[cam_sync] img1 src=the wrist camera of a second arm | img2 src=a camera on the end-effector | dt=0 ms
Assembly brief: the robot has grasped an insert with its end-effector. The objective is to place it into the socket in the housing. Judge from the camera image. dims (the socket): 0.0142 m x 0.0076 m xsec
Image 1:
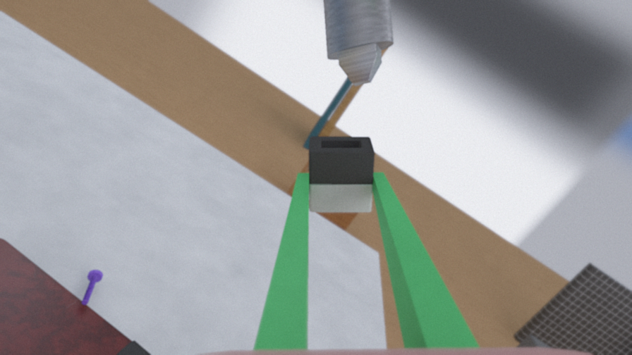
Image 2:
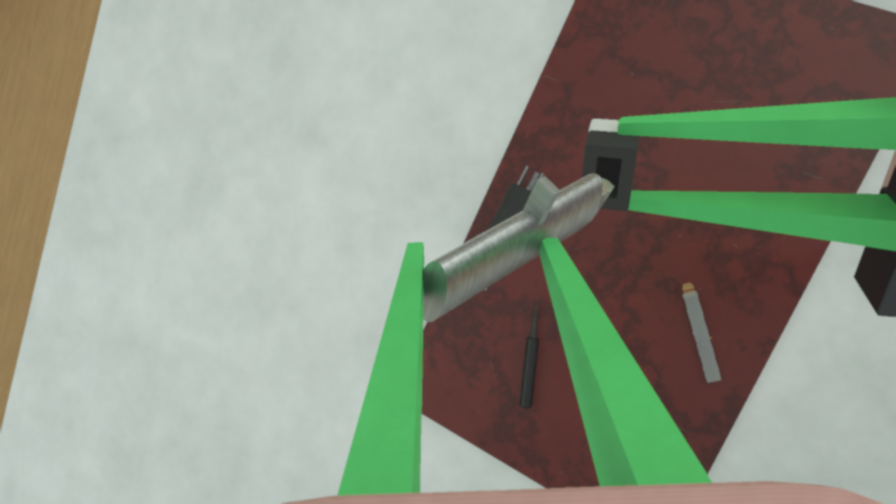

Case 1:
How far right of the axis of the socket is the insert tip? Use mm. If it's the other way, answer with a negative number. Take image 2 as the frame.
0.4

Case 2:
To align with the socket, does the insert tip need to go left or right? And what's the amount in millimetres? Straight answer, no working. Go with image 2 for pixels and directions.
0.4 mm left

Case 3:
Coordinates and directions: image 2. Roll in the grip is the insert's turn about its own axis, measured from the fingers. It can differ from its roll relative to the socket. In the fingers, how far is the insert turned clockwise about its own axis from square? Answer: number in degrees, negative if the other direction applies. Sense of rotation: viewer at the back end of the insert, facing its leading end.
19.8

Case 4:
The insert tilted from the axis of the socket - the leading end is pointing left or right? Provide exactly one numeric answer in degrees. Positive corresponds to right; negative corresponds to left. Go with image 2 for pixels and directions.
32.9

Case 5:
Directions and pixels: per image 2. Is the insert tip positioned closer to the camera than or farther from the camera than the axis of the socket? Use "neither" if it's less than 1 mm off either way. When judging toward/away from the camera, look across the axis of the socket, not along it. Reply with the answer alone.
closer

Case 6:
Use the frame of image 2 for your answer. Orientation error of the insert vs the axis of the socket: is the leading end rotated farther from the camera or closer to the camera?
closer

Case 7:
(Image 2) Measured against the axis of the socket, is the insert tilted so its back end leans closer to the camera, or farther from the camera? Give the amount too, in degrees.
5.3° farther

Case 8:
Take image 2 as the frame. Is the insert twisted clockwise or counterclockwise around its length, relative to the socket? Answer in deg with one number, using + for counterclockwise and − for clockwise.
-23.7

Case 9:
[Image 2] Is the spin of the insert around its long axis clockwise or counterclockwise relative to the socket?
clockwise

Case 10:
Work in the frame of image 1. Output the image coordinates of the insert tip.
[361, 83]

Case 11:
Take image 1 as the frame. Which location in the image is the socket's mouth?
[340, 143]

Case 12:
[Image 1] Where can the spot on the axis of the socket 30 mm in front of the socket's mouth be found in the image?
[342, 57]

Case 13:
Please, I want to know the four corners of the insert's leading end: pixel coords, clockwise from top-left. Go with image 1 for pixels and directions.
[352, 83], [368, 80], [371, 82], [355, 86]

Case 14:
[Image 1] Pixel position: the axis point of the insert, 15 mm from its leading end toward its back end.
[358, 40]

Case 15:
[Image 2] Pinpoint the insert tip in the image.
[606, 189]

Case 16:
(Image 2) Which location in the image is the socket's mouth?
[607, 178]

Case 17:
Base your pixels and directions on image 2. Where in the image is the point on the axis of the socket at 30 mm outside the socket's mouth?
[600, 222]

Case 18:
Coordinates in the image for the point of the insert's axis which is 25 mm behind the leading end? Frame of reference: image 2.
[549, 223]

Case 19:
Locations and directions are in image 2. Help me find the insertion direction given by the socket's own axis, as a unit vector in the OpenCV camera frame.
[0.28, -0.52, 0.81]

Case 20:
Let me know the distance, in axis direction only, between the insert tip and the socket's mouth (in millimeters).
21.8

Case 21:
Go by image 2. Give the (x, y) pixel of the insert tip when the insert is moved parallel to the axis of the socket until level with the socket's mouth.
[611, 160]

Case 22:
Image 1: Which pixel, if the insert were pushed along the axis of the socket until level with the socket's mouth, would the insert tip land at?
[359, 144]

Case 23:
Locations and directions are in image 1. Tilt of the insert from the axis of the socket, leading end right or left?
right
